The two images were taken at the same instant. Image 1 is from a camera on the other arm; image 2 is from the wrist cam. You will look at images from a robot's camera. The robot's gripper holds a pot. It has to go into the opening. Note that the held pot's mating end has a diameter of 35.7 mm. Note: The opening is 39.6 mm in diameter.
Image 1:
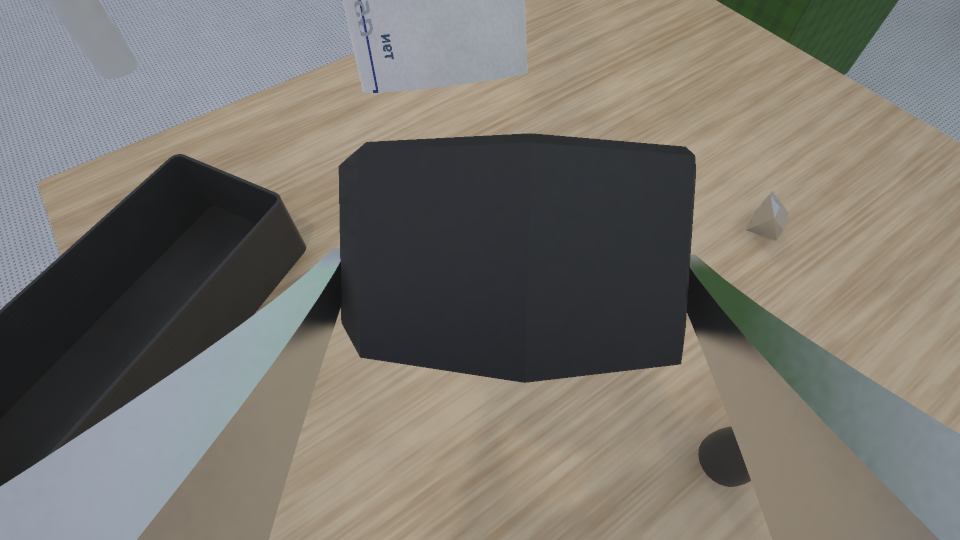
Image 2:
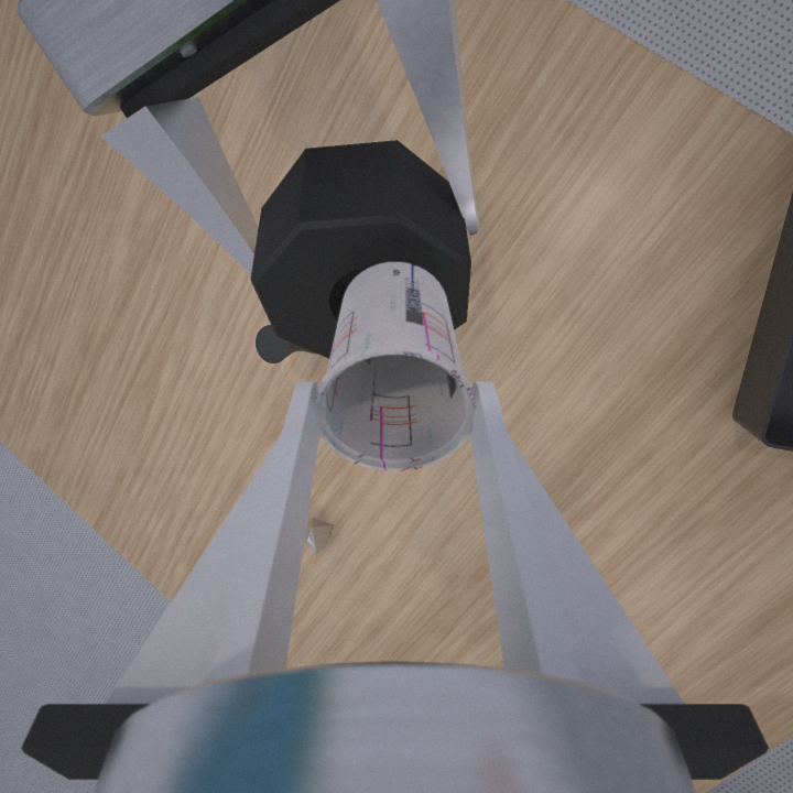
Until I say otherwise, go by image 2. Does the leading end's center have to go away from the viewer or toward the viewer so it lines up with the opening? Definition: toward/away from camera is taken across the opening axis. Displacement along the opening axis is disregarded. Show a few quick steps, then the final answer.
Image 2: leading end at (394, 311), opening at (381, 303)
Image 1: leading end at (445, 81), opening at (491, 162)
Let g be the gap along the axis, d the offset away from image 2's camera, and s the offset to the right in image 2
s ≈ 4.7 mm
In image 2 it looks 2.7 mm out along the axis: 0.75 g + 0.66 d - 0.01 s = 2.7
In image 1 it looks 17.0 mm out along the axis: 0.99 g - 0.1 d - 0.05 s = 17.0
Solving: g = 16.0 mm, d = -14.0 mm
Answer: away
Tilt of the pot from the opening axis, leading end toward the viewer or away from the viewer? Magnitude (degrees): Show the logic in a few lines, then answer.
If it were straight, the pot would be seen about 50° from end-on
It's seen about 31° from end-on
Its back end leans 50 - 31 = 19° toward the viewer, so its leading end points away from the viewer
Answer: away, 19°
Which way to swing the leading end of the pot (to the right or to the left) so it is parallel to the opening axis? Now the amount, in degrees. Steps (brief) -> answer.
Leading end at (394, 311)
50 mm back along its center line: (394, 410)
If it were straight, that would be at (400, 445)
The difference has a component of 4.9 px to the left
At about 3.64 px/mm, that's 4.9 / 3.64 = 1.3 mm
Its back end leans asin(1.3 / 50) = 1° that way, so its leading end points to the right
Answer: left, 1°
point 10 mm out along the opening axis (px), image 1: (492, 119)
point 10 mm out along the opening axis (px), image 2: (381, 324)
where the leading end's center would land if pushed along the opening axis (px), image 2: (393, 276)
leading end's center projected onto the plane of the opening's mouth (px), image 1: (444, 156)
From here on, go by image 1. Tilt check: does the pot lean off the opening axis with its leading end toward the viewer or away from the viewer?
away
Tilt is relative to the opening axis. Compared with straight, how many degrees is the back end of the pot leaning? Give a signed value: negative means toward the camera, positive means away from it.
-17°
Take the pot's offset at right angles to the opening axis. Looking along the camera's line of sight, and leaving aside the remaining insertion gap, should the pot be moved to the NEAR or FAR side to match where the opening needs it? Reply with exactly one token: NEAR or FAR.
FAR
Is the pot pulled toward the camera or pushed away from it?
pulled
